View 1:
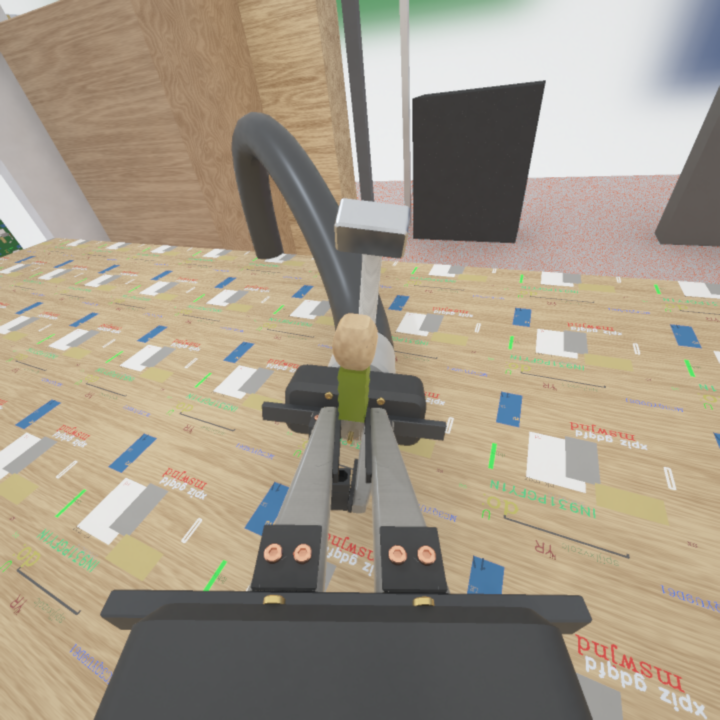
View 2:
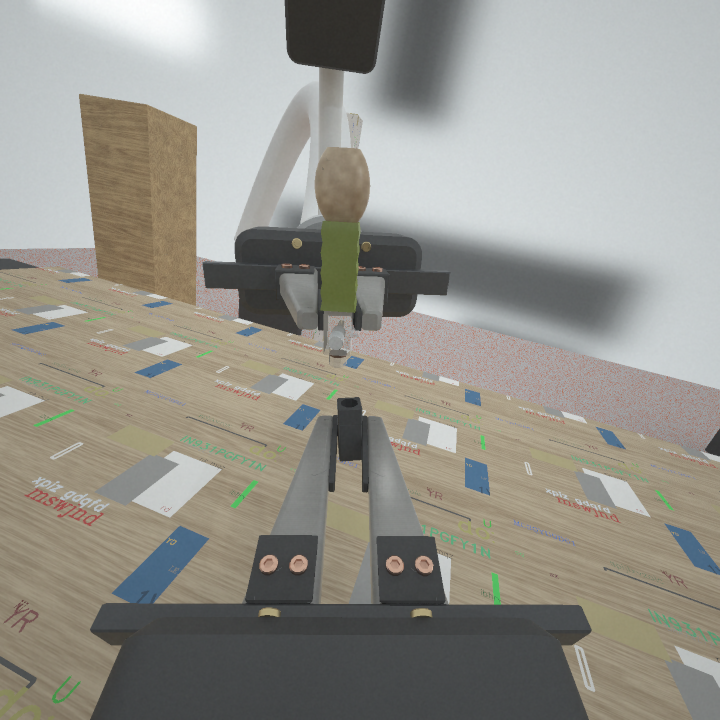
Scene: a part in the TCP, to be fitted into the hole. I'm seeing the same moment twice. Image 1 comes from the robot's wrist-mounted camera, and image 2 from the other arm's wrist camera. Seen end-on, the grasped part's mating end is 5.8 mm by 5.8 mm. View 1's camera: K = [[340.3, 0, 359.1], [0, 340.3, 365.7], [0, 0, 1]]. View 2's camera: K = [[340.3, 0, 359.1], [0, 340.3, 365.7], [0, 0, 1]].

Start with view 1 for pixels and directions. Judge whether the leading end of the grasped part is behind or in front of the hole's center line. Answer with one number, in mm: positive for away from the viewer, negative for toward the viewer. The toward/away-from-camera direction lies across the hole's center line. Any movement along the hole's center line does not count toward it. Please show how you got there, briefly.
View 1: tip at (353, 440), hole at (341, 475)
View 2: tip at (337, 364), hole at (349, 402)
Let g be the gap along the axis, d the offset away from view 1's camera, and s the offset to the right in view 1
s ≈ 4.1 mm
In view 1 it looks 15.6 mm out along the axis: 0.53 g + 0.85 d - 0.02 s = 15.6
In view 2 it looks 13.1 mm out along the axis: 0.86 g - 0.51 d - 0.02 s = 13.1
Solving: g = 19.2 mm, d = 6.5 mm
Answer: 6.5
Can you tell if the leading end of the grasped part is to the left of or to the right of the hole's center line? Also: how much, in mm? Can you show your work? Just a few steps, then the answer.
Tip at (353, 440), hole at (341, 475)
Gap along the axis ≈ 19.2 mm
Pushed straight in, it lands at (350, 464)
Its miss has a component of 8.6 px to the right
Scale that way ≈ 2.09 px/mm
Offset = 8.6 / 2.09 = 4.1 mm
Answer: right, 4.1 mm
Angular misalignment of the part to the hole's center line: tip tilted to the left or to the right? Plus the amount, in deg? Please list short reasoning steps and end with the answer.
Tip at (353, 440)
50 mm back along its center line: (355, 351)
If it were straight, that would be at (362, 351)
The difference has a component of 7.0 px to the left
At about 2.81 px/mm, that's 7.0 / 2.81 = 2.5 mm
Its rear end leans asin(2.5 / 50) = 3° that way, so its tip points to the right
Answer: right, 3°
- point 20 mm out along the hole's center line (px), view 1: (343, 450)
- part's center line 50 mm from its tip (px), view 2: (342, 202)
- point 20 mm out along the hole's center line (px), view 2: (348, 354)
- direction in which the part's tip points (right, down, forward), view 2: [-0.06, 0.91, 0.42]
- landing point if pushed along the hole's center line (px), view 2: (338, 412)
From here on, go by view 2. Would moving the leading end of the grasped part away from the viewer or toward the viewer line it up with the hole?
away
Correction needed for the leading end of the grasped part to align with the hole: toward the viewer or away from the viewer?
away
